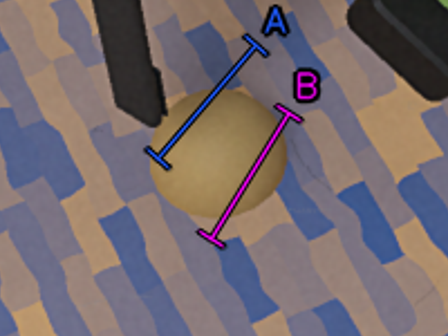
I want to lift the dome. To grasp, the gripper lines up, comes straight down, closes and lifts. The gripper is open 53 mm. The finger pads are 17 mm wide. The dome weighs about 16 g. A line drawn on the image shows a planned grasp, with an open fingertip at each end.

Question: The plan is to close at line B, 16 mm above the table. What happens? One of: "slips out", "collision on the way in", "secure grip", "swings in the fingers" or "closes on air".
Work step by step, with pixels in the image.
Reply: Open fingertips: (211, 238) and (288, 113)
Way in: clear.
The fingers overlap it by 5 mm from their tips.
They meet a corner or a slope.
That's too steep for friction to hold.
Answer: slips out
